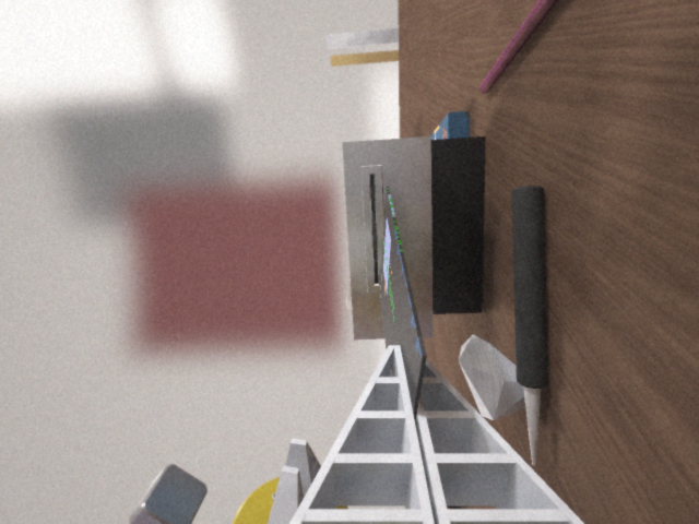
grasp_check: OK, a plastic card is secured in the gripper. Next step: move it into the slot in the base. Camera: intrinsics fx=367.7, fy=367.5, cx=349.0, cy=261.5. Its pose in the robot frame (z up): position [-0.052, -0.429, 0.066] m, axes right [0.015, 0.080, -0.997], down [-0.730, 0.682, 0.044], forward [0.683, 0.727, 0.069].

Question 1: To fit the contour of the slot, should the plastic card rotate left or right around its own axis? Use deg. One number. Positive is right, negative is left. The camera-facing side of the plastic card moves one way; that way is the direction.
-4

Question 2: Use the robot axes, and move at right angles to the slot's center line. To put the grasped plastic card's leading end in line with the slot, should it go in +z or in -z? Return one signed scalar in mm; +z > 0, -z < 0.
3.7

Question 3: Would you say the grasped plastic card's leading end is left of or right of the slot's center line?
right

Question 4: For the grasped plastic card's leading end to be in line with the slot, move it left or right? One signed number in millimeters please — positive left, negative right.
3.9

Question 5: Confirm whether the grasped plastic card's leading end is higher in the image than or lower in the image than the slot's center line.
lower

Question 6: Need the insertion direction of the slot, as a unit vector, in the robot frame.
[0.82, 0.57, 0.00]

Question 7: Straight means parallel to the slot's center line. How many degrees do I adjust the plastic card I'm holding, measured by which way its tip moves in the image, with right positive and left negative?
3°

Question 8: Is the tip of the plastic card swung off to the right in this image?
No.

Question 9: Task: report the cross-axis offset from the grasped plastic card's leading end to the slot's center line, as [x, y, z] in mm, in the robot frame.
[1.7, -2.4, 3.7]

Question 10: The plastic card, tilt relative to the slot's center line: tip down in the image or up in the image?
up

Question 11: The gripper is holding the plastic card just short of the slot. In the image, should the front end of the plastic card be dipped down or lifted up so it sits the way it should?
down
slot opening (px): (374, 231)
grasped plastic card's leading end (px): (383, 245)
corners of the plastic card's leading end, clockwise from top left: (386, 189), (388, 189), (381, 291), (380, 291)
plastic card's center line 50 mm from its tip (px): (395, 327)
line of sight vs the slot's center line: 8°
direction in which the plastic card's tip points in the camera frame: [0.00, -0.56, 0.83]

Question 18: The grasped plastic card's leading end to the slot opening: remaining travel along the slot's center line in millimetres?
Can't tell exactly from nearly end-on: probably 10 to 30 mm. A look from the side would settle it.
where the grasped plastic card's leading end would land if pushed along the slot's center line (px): (382, 236)
